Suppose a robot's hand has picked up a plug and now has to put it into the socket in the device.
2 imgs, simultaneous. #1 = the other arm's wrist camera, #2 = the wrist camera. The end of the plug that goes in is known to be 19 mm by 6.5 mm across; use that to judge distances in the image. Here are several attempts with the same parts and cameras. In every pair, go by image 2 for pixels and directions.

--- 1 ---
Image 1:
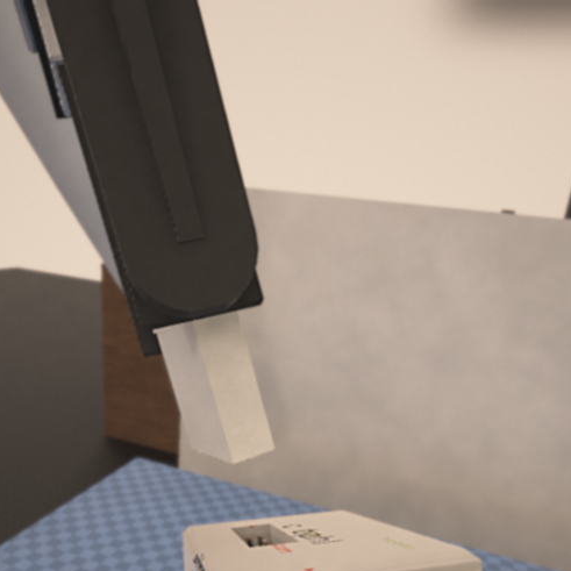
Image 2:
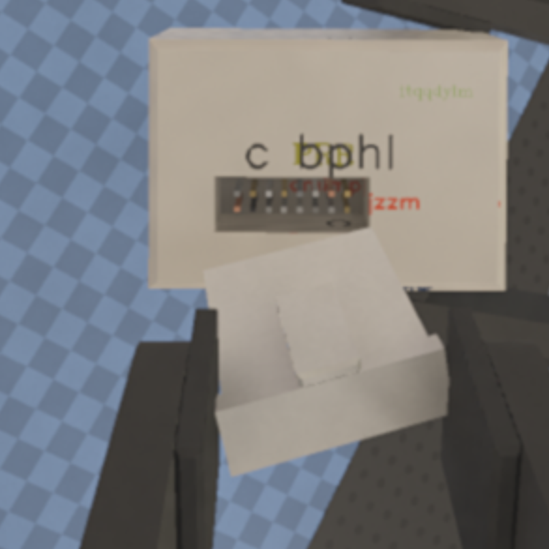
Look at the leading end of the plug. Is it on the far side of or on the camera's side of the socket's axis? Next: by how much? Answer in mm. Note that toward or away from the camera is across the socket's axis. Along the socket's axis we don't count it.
Far side, 4.0 mm
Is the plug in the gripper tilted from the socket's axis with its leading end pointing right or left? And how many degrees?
Left, 10 degrees
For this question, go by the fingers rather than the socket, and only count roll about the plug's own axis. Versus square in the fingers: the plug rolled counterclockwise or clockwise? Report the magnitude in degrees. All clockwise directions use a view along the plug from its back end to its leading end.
Counterclockwise, 11 degrees
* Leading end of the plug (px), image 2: (293, 272)

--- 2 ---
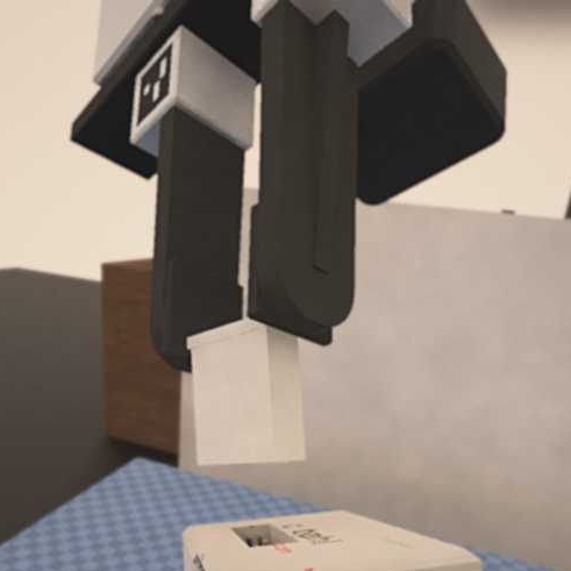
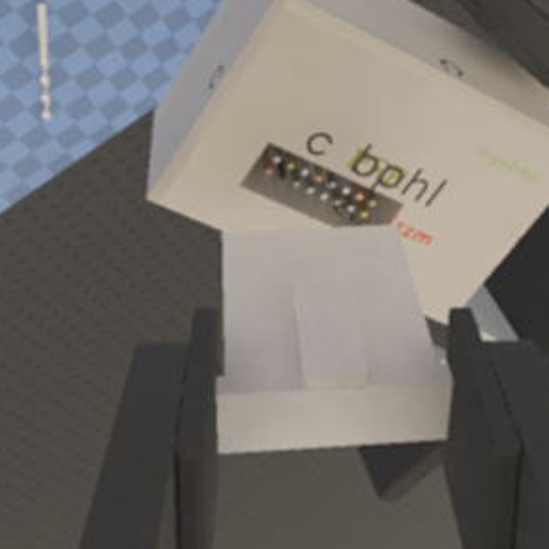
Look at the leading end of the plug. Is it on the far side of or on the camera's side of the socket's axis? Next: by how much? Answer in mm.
Camera's side, 1.4 mm
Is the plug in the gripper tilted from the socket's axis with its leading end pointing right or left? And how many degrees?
0 degrees
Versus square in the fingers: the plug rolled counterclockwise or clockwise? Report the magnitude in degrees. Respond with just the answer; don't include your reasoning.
0 degrees
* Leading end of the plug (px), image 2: (309, 250)

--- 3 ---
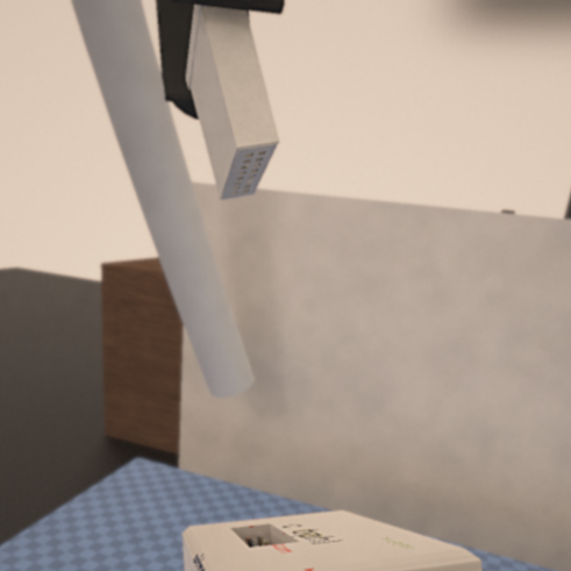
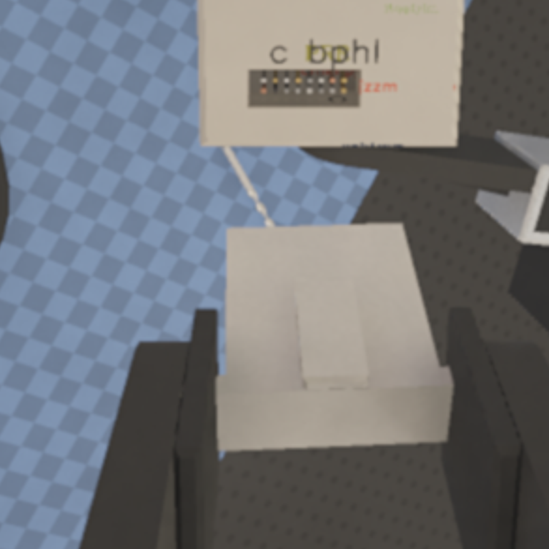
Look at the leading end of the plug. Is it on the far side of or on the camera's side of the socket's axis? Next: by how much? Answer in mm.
Camera's side, 2.0 mm
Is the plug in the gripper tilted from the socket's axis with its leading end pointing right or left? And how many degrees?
Left, 2 degrees
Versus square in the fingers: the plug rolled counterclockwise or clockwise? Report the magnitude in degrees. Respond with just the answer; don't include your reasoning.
0 degrees
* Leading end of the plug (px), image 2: (313, 247)

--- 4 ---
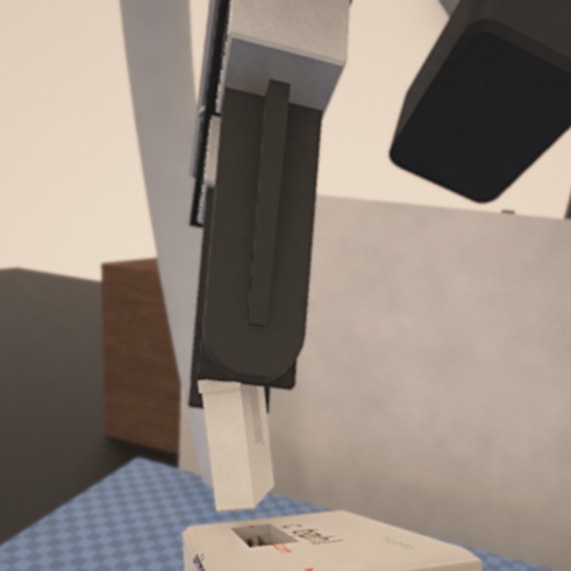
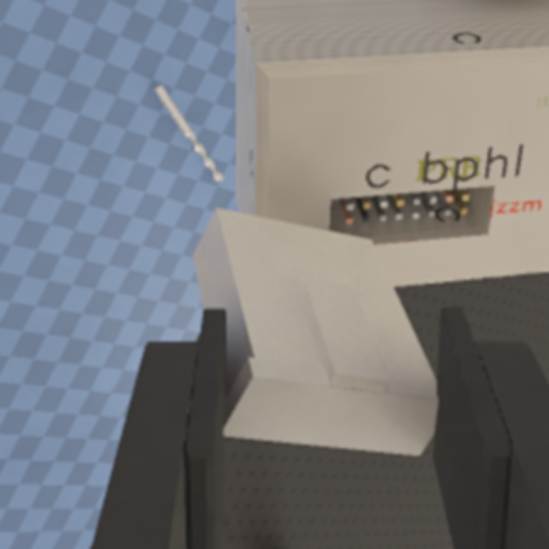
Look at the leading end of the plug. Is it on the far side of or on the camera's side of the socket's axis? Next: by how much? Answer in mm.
Camera's side, 5.8 mm
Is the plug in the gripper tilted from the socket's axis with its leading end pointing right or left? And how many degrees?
Left, 3 degrees
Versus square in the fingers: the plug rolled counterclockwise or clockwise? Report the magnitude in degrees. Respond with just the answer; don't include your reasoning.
Clockwise, 25 degrees
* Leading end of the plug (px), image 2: (283, 245)

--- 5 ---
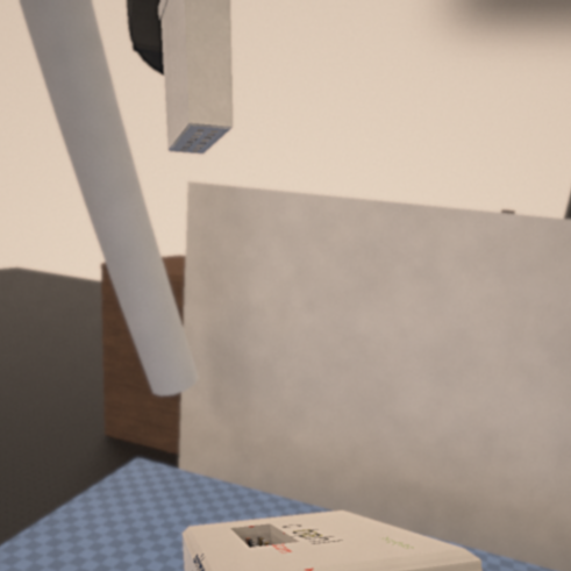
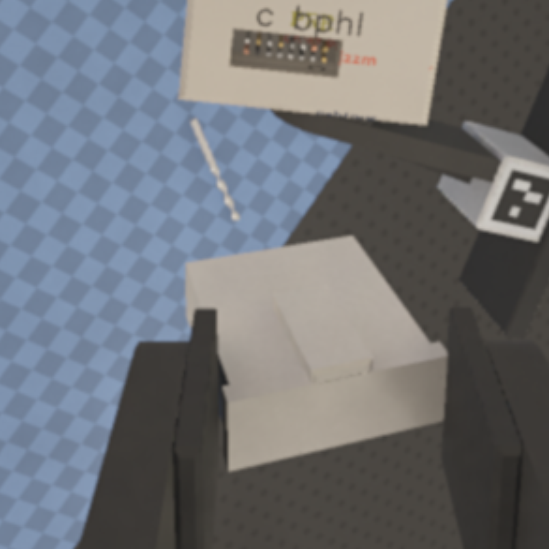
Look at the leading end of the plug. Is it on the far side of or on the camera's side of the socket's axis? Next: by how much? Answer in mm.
Far side, 5.3 mm
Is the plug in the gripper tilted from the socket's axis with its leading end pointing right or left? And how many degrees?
Left, 17 degrees
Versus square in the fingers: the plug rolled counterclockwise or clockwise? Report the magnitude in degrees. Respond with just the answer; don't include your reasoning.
0 degrees
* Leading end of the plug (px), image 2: (270, 273)

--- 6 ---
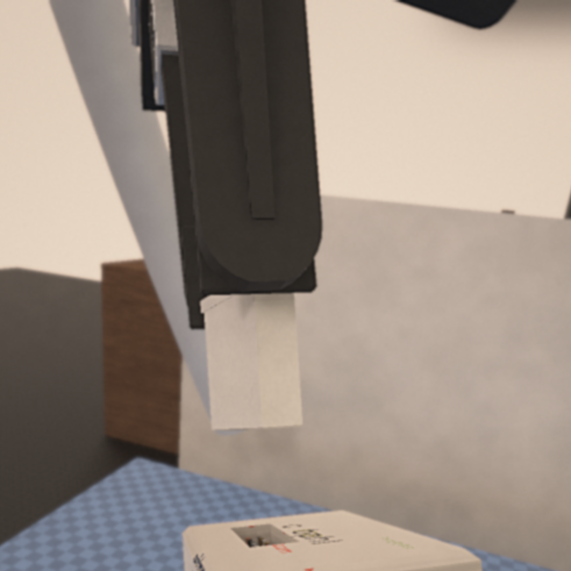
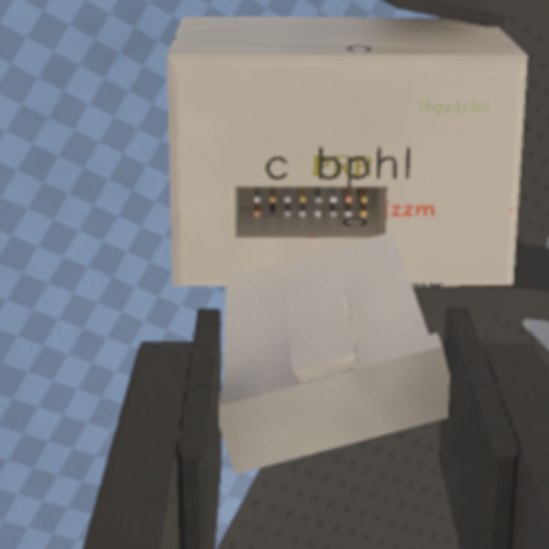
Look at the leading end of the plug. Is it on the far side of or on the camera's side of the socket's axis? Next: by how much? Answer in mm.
Far side, 0.1 mm
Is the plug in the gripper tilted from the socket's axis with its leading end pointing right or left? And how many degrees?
Left, 2 degrees
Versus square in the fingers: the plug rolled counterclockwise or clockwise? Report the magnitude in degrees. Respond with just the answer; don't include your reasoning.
Counterclockwise, 15 degrees
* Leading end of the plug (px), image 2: (316, 278)
